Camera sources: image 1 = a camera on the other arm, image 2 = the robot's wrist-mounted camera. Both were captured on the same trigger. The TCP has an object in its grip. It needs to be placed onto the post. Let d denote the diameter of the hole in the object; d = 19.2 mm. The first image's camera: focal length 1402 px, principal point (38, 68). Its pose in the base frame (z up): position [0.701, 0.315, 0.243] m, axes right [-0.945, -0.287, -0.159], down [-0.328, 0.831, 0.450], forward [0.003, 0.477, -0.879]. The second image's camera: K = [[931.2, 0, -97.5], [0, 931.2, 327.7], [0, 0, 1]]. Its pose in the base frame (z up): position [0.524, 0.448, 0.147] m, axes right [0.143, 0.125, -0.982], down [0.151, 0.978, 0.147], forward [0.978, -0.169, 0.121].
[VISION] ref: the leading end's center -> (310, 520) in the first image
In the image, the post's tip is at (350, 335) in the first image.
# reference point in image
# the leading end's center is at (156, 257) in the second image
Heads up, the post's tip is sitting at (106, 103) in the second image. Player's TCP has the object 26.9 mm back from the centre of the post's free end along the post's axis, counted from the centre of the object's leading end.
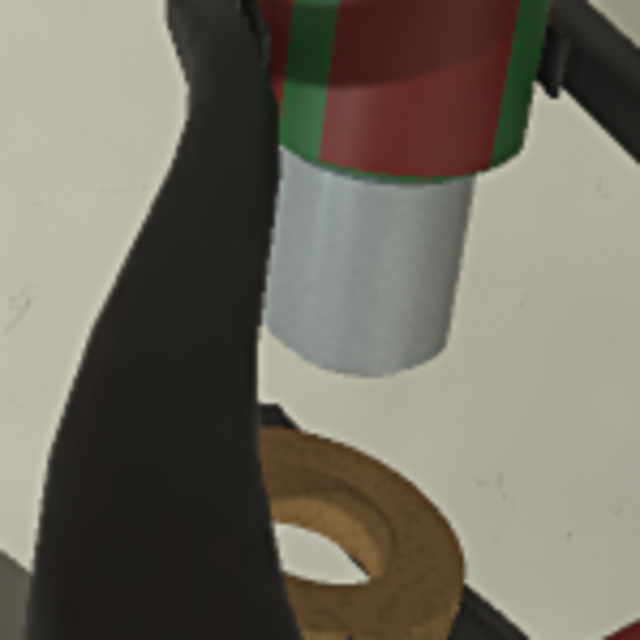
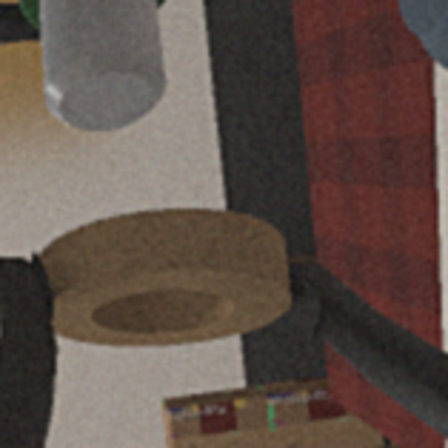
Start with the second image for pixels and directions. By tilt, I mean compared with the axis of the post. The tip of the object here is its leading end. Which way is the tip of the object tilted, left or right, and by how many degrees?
Right, 1.8 degrees
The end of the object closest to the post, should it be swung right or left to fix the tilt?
It should be swung left.
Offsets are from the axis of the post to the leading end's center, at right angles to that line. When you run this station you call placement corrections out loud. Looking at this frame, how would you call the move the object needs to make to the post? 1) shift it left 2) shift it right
1
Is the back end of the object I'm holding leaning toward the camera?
No.
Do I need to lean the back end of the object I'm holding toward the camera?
Yes.
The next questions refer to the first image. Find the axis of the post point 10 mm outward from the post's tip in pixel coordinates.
(337, 420)
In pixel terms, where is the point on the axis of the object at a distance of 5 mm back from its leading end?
(300, 556)
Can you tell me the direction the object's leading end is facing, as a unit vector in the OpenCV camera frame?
[0.16, -0.92, -0.36]
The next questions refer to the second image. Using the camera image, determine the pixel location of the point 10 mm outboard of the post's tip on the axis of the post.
(111, 157)
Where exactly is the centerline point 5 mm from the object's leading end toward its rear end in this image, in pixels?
(159, 290)
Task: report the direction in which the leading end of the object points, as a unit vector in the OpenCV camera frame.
[0.01, -0.95, 0.30]
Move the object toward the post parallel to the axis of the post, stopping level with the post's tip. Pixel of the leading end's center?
(139, 103)
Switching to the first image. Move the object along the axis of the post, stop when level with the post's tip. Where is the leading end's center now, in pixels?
(340, 307)
